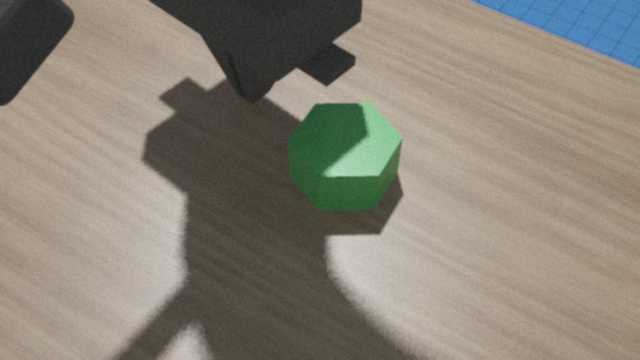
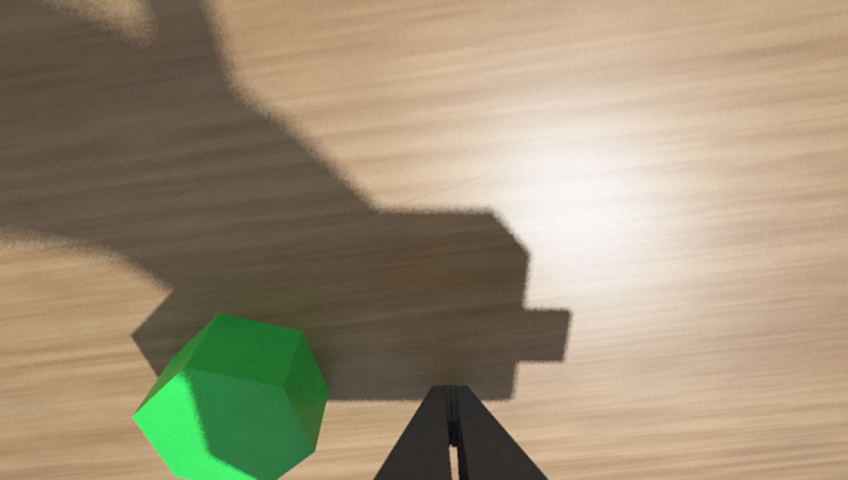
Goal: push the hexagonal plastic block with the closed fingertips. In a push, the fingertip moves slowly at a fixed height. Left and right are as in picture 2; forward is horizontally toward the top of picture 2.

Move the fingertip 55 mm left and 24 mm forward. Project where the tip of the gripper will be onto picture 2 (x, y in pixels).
[268, 338]

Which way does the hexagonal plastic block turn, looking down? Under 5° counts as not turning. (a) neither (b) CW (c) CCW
c
